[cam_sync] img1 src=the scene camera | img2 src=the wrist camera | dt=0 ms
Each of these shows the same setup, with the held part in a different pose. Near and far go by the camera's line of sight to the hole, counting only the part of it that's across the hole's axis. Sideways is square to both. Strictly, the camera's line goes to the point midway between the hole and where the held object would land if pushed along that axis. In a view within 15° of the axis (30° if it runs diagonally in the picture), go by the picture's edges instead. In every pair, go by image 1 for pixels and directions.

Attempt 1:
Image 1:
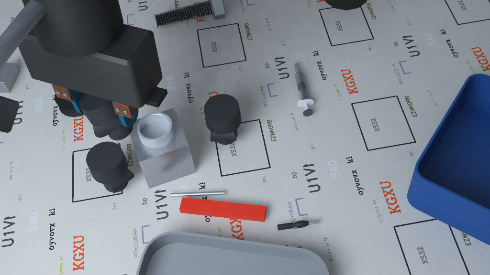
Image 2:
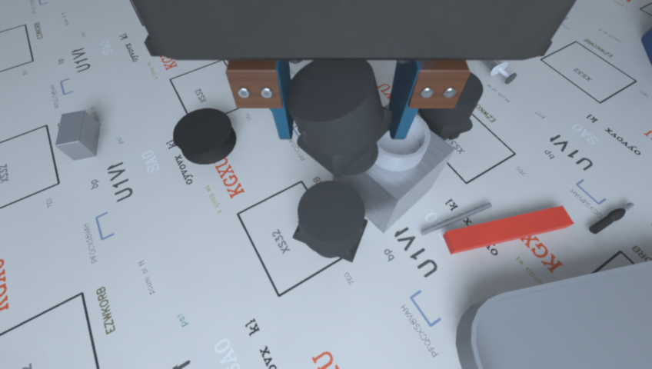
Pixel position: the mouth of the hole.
(154, 125)
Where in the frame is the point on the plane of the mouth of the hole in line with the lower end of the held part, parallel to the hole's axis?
(122, 133)

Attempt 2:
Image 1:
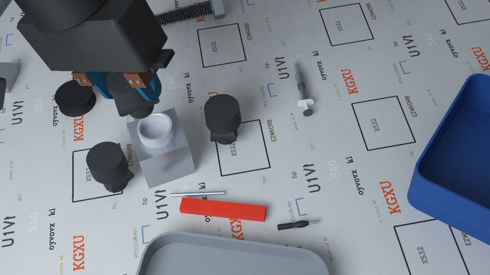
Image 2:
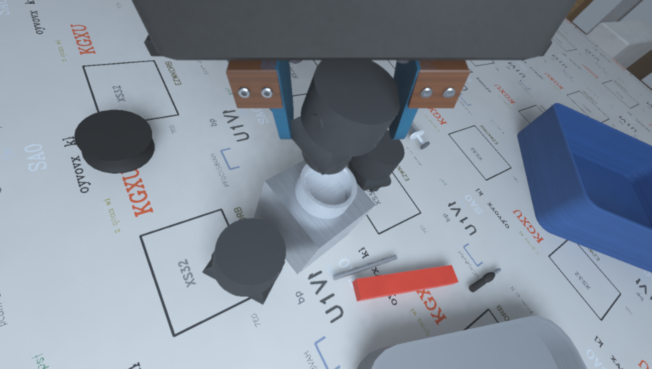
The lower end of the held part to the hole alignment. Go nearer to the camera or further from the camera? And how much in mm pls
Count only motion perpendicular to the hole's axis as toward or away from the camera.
8.0 mm nearer
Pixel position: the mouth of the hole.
(154, 125)
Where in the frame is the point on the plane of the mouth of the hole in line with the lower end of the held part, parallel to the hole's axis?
(146, 122)

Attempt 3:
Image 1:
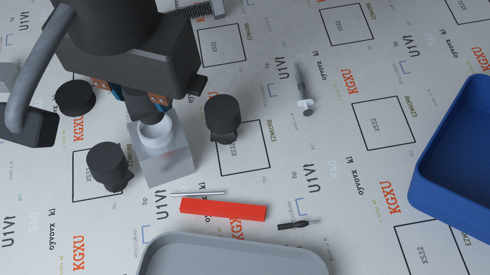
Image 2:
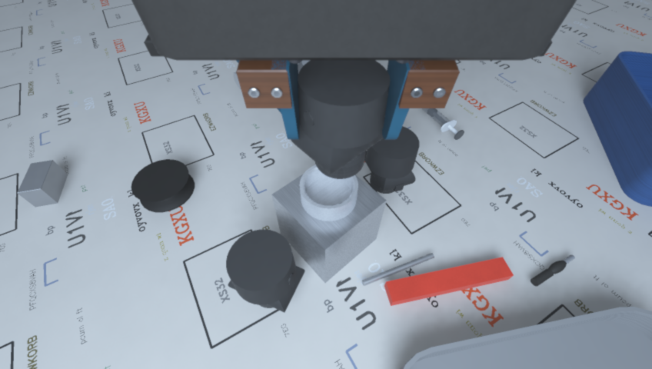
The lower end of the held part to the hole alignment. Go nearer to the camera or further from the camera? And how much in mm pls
7.6 mm further
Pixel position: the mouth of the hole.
(154, 125)
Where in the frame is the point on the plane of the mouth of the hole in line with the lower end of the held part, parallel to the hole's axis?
(156, 131)
